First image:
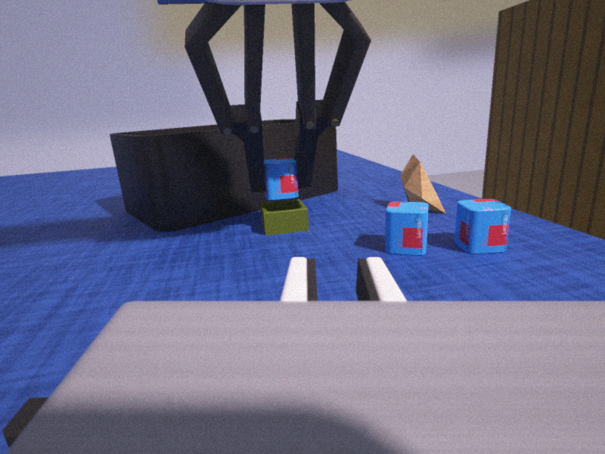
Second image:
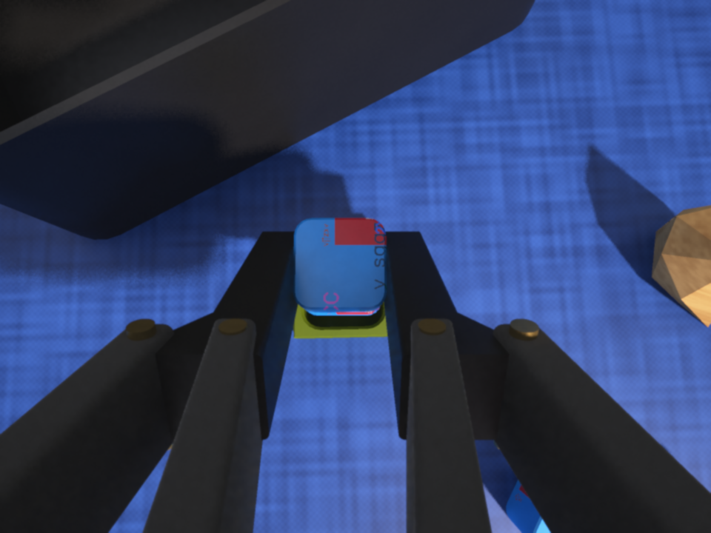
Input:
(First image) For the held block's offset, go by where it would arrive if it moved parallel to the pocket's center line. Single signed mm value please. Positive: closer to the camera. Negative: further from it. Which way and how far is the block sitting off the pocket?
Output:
-2
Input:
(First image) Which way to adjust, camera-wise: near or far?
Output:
Near.
